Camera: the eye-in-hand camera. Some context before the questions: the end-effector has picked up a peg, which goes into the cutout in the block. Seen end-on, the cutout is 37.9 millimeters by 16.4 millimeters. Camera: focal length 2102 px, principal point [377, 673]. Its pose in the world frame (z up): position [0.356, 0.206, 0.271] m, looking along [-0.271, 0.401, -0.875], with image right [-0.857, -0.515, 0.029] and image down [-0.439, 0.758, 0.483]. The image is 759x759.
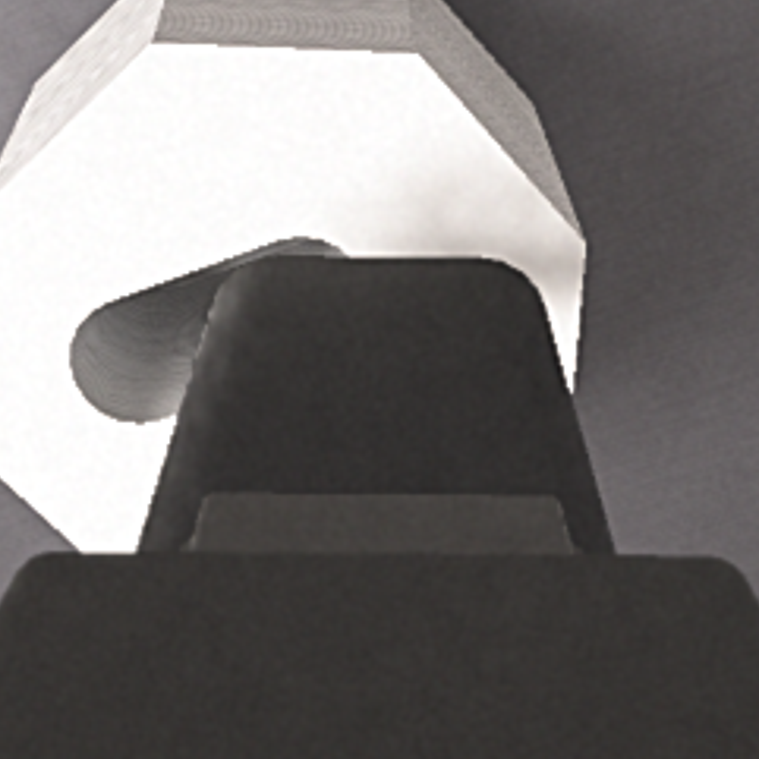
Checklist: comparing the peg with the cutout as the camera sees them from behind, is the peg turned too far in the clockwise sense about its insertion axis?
Yes
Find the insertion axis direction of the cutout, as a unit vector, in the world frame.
[0.00, 0.00, -1.00]
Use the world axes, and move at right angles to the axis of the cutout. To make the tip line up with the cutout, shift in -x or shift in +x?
+x
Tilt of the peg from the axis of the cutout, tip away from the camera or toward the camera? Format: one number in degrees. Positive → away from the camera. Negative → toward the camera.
+5
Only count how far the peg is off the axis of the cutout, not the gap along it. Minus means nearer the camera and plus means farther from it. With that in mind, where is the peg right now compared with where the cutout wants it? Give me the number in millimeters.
-8.8 mm
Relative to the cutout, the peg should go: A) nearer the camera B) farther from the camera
B
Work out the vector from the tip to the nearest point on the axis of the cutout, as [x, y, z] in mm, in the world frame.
[12.0, 16.7, 0.0]
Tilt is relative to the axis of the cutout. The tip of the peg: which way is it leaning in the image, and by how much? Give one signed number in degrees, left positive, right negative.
-2°
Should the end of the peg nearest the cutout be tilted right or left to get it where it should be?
left
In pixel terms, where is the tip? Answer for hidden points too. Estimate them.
[379, 325]
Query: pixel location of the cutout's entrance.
[218, 332]
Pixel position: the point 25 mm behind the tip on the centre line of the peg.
[378, 388]
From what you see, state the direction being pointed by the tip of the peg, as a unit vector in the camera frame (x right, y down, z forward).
[0.00, -0.40, 0.92]
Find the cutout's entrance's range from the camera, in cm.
25.8 cm
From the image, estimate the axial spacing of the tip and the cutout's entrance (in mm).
21.3 mm
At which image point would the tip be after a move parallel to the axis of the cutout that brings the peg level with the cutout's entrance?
[373, 265]
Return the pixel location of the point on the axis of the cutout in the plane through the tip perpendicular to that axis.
[210, 397]
